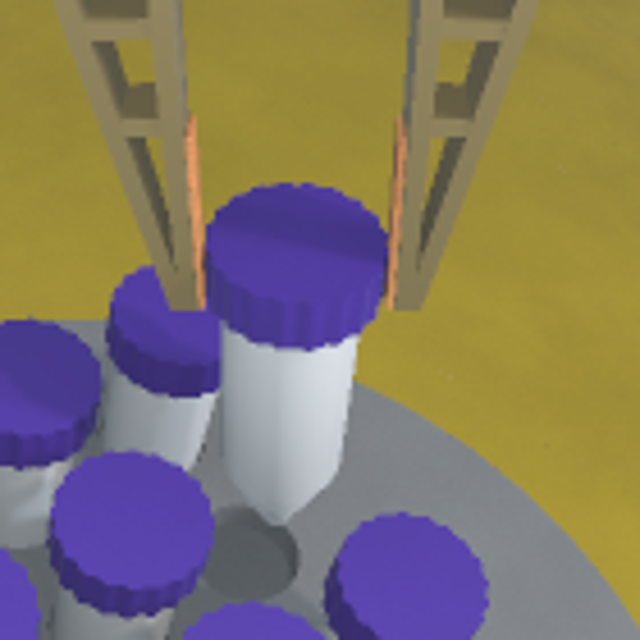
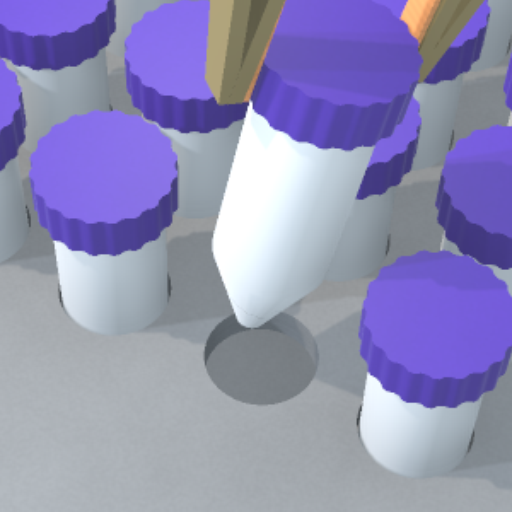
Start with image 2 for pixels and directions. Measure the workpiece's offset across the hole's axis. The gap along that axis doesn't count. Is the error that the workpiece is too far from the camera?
No

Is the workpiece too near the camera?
Yes

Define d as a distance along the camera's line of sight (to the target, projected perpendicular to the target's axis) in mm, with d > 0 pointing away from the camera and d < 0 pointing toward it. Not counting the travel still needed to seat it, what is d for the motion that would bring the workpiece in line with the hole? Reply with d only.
0.9

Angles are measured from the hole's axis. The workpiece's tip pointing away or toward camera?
toward

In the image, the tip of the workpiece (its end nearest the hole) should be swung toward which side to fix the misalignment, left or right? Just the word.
right

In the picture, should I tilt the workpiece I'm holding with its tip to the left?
No

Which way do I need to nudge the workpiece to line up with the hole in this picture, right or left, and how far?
Right, 2.2 mm
